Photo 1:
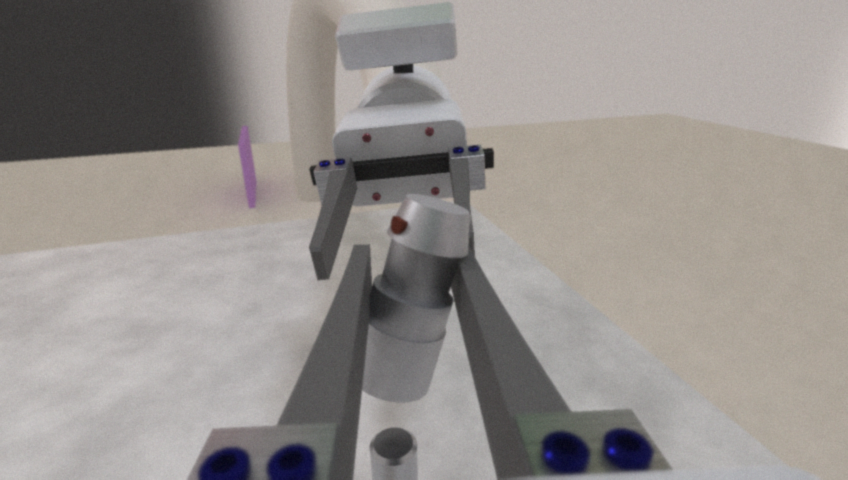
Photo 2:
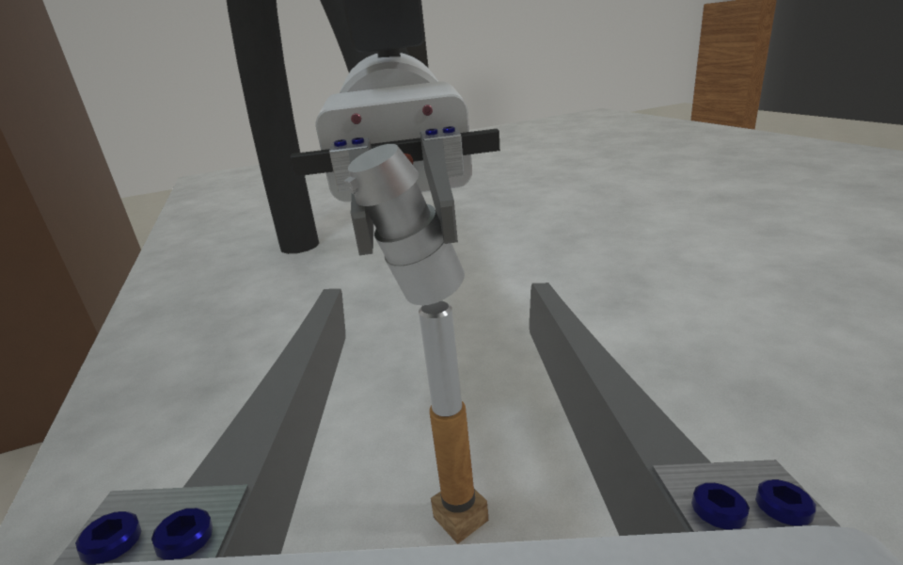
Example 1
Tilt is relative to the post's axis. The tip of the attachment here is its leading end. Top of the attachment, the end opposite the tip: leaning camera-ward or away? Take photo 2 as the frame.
Camera-ward
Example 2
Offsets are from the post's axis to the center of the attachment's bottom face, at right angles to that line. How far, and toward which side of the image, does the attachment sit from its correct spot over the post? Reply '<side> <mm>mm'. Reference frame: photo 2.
right 1.0mm
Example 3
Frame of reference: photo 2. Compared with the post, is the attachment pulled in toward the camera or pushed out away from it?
Pulled in
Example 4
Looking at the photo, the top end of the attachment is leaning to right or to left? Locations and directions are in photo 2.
left
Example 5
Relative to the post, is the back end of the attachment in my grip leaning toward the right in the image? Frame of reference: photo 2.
No
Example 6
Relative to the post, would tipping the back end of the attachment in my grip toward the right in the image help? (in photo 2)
Yes
